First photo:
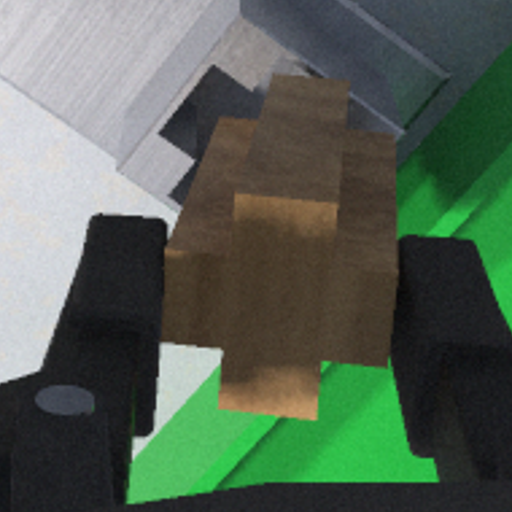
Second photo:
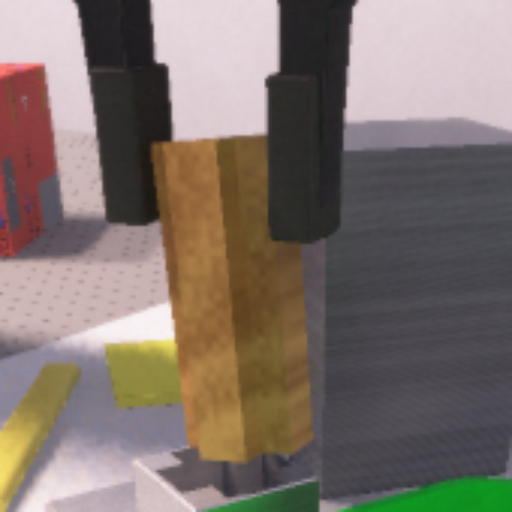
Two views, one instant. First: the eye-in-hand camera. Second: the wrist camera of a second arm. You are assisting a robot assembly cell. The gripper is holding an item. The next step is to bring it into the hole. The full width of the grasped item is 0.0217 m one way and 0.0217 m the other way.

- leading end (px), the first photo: (303,161)
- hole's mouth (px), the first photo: (259,152)
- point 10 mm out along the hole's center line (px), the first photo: (261,180)
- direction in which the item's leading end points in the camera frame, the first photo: [0.14, -0.27, 0.95]
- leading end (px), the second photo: (250,443)
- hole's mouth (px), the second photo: (224,467)
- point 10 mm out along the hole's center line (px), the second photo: (222,418)
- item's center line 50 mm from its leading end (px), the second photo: (222,146)
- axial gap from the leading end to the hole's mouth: 5.5 mm
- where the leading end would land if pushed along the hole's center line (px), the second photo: (251,470)
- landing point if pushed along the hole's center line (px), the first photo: (301,146)
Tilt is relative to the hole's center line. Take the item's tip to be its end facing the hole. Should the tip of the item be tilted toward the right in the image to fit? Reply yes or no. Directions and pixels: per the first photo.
no
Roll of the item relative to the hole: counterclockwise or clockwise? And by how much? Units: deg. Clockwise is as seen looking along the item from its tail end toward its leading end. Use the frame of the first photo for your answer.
counterclockwise, 33.1 deg
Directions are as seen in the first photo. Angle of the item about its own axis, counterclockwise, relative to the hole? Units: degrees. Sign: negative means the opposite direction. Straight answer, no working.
33.1
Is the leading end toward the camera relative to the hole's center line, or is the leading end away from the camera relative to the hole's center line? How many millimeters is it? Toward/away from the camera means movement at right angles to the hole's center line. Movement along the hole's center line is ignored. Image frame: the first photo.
toward, 0.1 mm
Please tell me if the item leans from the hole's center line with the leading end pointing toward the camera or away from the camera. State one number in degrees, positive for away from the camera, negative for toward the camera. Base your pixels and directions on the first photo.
5.2
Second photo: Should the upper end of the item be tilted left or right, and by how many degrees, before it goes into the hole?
Right, 3.6 degrees
